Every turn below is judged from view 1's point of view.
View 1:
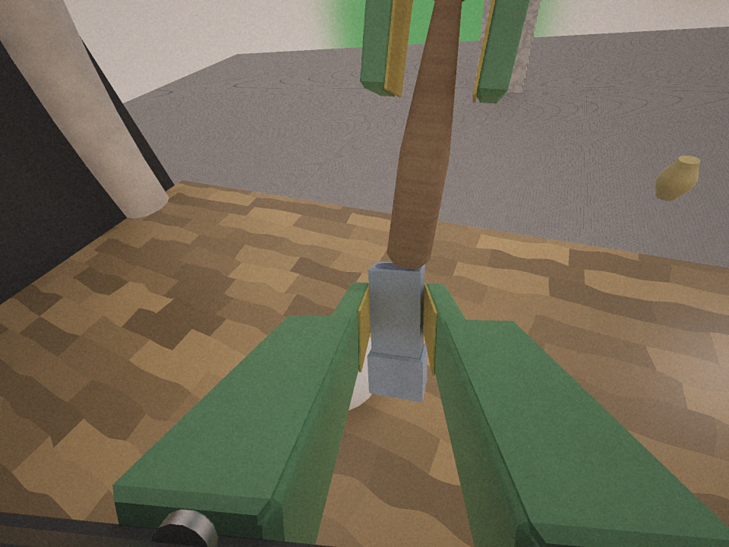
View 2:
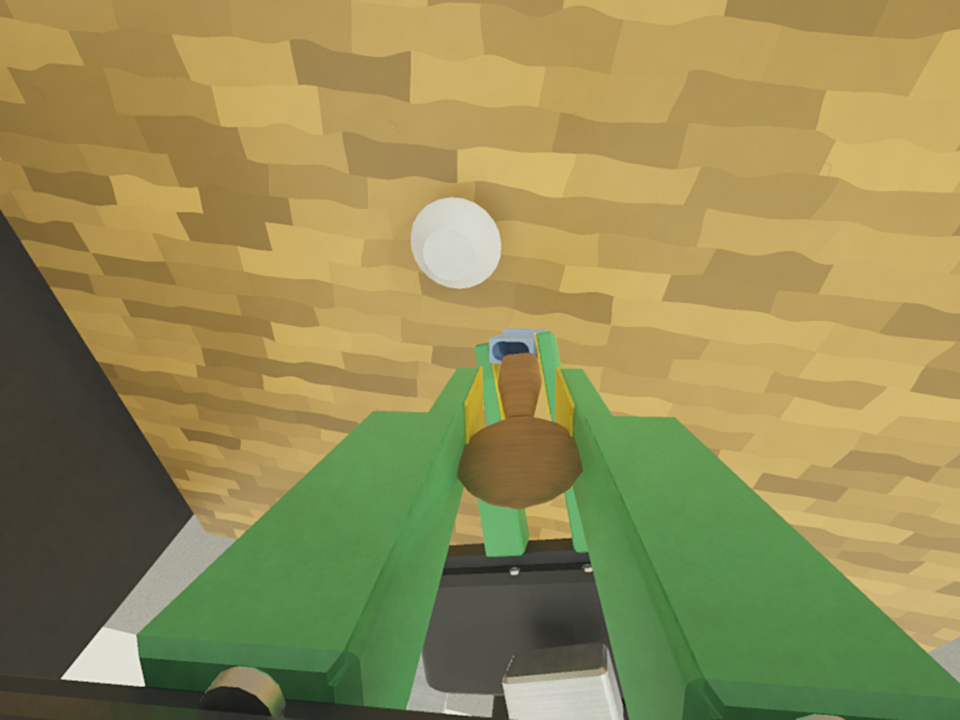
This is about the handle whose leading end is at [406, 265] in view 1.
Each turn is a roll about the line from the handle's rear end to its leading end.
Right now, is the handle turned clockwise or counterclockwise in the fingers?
Counterclockwise
